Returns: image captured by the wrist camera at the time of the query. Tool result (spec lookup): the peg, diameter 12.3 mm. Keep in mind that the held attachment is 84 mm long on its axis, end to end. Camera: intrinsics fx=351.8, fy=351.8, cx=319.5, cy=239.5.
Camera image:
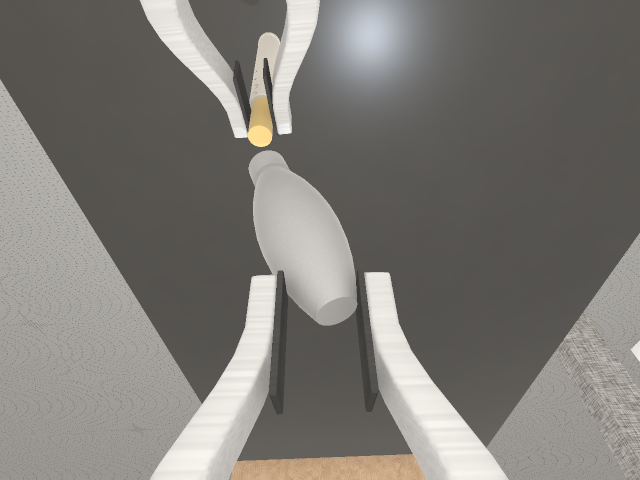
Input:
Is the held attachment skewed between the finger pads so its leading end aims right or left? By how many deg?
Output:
Left, 19 deg

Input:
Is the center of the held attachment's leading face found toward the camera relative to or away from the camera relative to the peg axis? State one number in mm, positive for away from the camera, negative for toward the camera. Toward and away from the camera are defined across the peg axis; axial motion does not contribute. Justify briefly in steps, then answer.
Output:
Leading end at (267, 167), peg at (260, 136)
Gap along the axis ≈ 27.6 mm
Pushed straight on, it lands at (269, 134)
Its miss has a component of 3.6 px toward the camera
Scale that way ≈ 1.72 px/mm
Offset = 3.6 / 1.72 = 2.1 mm
=> -2.1

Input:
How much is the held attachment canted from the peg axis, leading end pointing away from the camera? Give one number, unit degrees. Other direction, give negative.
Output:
7

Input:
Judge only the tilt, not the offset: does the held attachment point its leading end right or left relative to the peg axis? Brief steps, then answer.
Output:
Leading end at (267, 167)
50 mm back along its center line: (301, 237)
If it were straight, that would be at (261, 250)
The difference has a component of 38.2 px right
At about 2.75 px/mm, that's 38.2 / 2.75 = 13.9 mm
Its rear end leans asin(13.9 / 50) = 16° that way, so its leading end points left
=> Left

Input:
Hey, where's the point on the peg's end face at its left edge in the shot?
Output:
(247, 134)

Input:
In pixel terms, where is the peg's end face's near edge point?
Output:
(260, 125)

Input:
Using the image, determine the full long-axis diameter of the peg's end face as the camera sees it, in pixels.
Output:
25 px

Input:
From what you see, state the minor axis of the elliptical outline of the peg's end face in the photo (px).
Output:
21 px

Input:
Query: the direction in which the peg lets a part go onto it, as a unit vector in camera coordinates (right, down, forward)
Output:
[-0.06, -0.75, 0.66]

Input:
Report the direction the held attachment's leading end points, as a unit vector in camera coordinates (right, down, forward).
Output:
[-0.35, -0.65, 0.67]

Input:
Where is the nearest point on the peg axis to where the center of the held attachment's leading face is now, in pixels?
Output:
(256, 169)
